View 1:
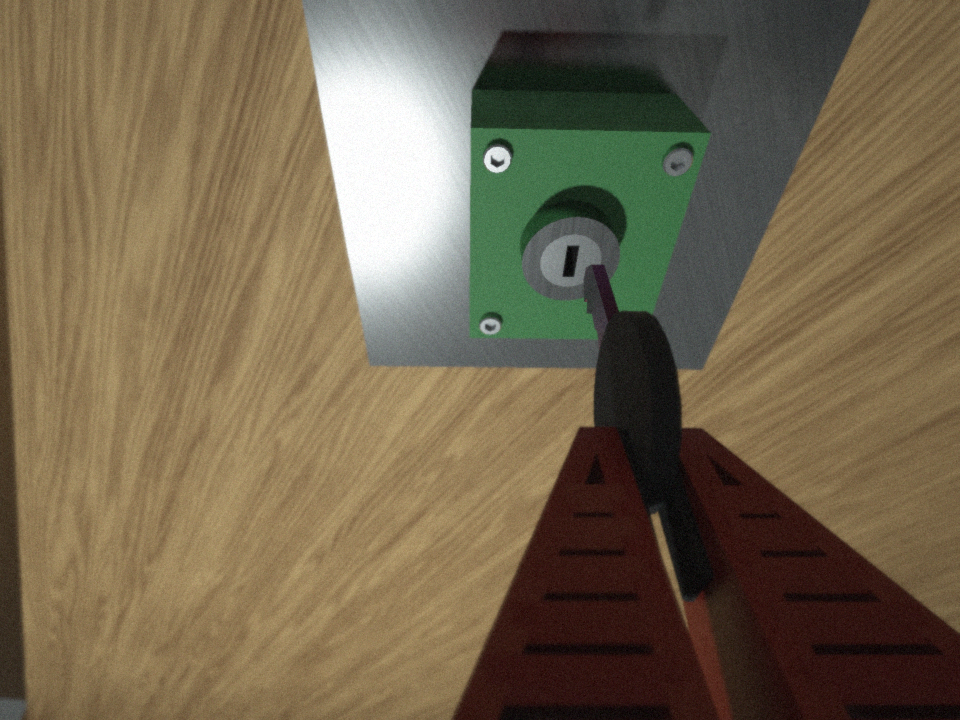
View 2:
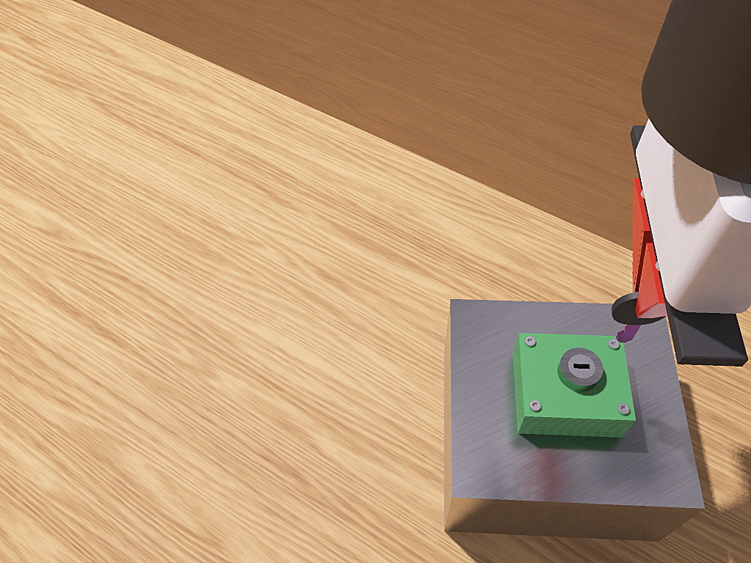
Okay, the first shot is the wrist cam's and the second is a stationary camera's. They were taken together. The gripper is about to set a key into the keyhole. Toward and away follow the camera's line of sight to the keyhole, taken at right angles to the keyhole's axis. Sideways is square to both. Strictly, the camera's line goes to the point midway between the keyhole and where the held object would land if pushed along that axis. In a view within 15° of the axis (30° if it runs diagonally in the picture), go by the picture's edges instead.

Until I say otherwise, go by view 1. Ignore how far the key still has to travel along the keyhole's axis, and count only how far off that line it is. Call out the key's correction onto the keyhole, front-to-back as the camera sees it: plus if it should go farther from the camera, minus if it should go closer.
+14 mm

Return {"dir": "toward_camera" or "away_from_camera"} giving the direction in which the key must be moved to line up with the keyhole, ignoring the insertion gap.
{"dir": "away_from_camera"}

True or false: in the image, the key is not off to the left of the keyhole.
True

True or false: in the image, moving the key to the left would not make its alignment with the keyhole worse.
True

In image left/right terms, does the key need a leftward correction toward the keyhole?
Yes
